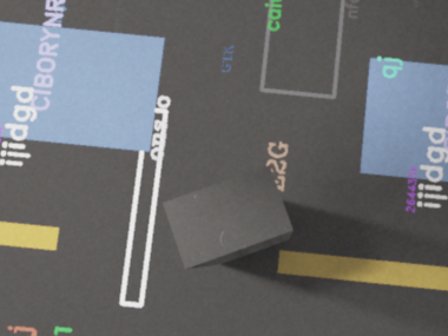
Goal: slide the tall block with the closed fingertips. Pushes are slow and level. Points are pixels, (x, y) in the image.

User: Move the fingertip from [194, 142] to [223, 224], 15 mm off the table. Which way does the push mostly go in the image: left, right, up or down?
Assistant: down

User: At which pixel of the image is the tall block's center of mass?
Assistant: [239, 225]

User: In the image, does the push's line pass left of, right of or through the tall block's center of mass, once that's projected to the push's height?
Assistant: Left of it

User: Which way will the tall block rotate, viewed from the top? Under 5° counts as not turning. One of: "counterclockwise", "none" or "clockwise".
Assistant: counterclockwise
